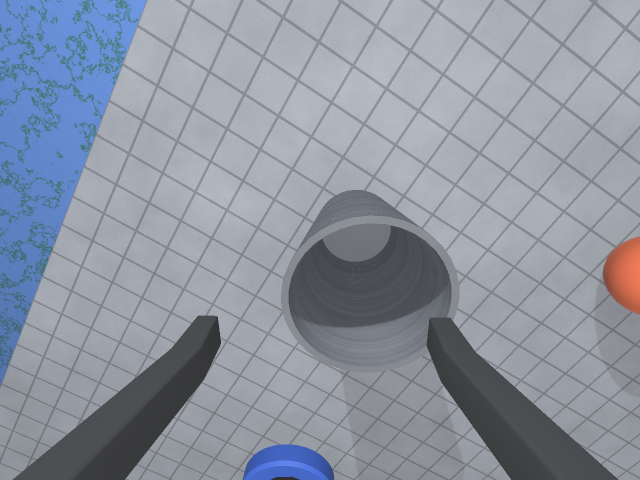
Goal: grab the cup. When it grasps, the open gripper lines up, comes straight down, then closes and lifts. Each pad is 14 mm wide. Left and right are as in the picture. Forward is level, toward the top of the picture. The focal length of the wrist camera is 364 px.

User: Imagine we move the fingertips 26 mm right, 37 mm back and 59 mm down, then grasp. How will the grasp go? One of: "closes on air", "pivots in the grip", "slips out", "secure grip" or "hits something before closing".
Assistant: slips out

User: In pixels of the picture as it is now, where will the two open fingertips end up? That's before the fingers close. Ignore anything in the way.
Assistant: [298, 326] and [441, 327]
